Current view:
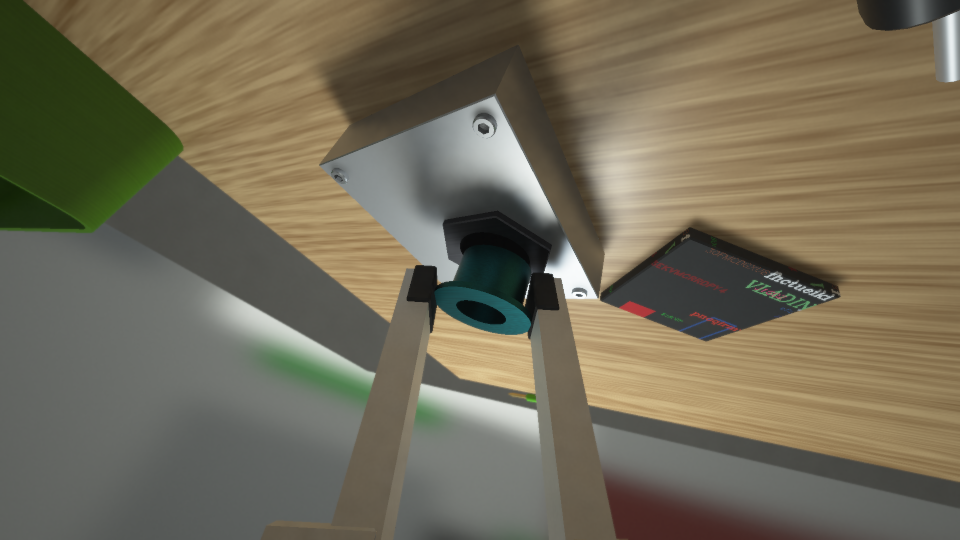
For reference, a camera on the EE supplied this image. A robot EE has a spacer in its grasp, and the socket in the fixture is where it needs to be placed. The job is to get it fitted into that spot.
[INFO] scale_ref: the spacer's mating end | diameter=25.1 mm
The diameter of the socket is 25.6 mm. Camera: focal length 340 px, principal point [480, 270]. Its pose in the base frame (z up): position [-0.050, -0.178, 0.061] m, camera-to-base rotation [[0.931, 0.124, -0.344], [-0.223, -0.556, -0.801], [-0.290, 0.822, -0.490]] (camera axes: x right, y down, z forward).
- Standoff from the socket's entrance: 2 mm
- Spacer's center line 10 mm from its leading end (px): [488, 290]
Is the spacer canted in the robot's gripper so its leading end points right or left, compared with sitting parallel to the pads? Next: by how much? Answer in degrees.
15° right
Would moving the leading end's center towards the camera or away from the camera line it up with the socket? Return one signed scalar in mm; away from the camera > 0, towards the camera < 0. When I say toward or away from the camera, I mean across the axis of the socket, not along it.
-3
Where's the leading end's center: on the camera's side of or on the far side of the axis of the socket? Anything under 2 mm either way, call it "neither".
Far side
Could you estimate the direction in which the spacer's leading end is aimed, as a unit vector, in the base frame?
[0.02, 0.03, -1.00]
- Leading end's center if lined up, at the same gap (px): [492, 260]
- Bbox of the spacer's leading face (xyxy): [463, 244, 531, 284]
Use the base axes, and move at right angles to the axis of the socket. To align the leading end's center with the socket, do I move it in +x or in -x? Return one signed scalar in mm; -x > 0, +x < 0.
+1
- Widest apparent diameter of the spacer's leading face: 70 px
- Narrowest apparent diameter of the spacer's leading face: 34 px
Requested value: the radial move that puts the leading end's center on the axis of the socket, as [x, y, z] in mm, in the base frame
[-1.0, 3.2, 0.0]
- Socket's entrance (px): [494, 255]
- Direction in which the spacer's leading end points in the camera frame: [0.30, -0.83, 0.46]
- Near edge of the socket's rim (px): [500, 235]
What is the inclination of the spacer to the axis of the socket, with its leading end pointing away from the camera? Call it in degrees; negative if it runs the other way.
-2
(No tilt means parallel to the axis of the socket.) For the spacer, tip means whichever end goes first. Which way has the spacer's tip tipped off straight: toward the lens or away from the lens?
Toward the lens, by 2°.
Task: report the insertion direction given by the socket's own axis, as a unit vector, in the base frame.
[0.00, 0.00, -1.00]
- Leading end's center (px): [496, 265]
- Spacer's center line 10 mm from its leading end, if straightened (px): [489, 289]
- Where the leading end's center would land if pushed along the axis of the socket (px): [498, 261]
